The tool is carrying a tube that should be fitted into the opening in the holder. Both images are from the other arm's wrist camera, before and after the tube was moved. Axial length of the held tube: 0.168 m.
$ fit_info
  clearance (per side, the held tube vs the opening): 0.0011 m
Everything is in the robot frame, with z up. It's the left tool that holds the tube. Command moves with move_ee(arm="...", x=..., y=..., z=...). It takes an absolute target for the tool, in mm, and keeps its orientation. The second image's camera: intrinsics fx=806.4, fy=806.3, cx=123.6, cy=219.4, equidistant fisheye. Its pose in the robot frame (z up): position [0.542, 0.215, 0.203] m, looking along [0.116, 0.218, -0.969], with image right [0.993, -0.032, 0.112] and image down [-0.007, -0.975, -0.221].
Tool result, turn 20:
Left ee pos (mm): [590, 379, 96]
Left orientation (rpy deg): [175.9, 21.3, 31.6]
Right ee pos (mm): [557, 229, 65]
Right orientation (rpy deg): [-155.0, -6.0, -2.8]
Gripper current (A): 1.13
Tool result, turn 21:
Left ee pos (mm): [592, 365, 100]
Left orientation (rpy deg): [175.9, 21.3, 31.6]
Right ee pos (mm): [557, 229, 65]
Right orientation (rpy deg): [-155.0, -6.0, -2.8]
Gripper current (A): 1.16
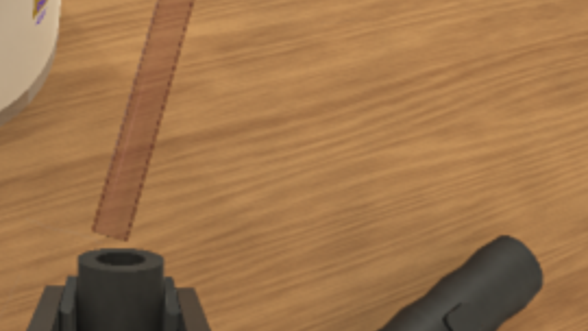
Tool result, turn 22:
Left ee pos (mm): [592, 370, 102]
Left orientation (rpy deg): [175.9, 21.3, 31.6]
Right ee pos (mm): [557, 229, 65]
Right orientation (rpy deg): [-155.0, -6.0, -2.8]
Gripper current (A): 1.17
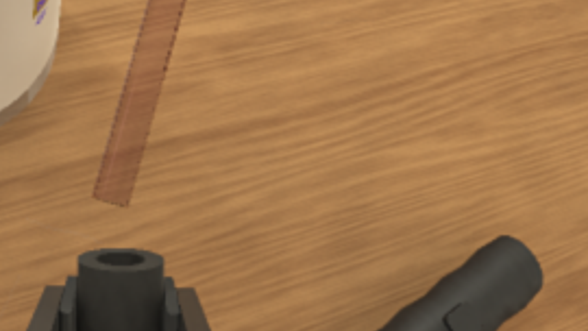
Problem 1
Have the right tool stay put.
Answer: move_ee(arm="right", x=557, y=229, z=65)
